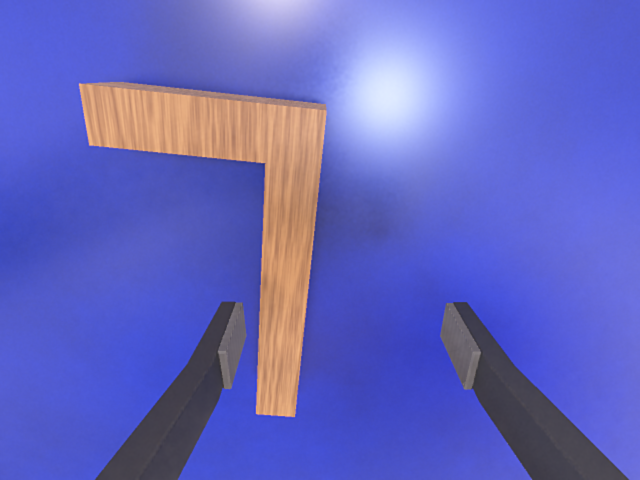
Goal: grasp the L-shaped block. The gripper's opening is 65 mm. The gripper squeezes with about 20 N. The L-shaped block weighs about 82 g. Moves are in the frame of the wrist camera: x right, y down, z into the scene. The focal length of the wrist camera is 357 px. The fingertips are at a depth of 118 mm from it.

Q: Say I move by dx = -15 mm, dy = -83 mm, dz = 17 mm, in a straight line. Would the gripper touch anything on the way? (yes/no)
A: yes

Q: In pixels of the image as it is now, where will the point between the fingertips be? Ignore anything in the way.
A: [302, 88]

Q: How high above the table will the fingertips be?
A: 18 mm
